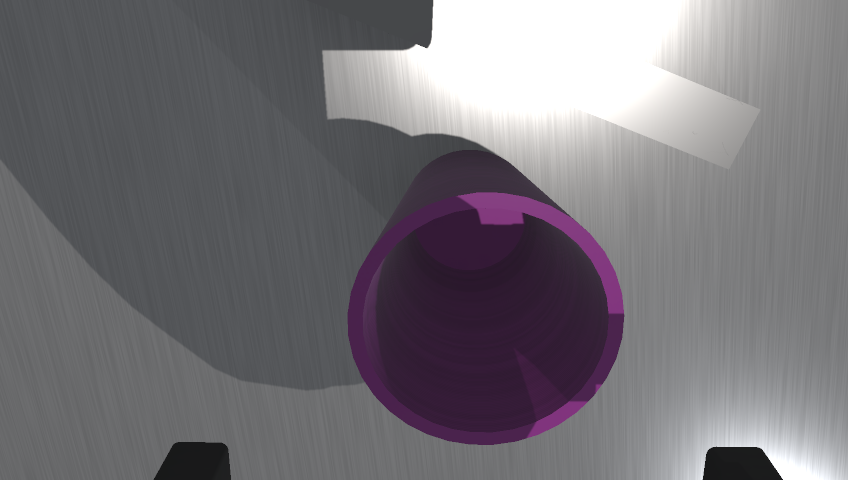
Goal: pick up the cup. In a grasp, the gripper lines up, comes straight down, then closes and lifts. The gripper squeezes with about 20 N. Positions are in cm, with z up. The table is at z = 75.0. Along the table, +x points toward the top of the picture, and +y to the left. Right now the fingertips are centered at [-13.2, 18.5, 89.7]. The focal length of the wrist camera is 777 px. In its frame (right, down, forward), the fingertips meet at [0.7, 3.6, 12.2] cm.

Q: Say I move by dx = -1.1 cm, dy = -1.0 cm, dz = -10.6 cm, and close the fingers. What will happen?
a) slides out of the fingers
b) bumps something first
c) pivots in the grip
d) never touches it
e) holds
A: e

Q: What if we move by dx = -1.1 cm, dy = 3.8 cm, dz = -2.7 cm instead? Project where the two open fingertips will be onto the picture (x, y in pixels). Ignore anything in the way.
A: [75, 434] and [452, 437]

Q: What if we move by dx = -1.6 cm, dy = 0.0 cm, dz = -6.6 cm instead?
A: [303, 364] and [606, 366]

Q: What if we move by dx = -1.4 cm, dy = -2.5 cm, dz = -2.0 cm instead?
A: [393, 473] and [791, 477]
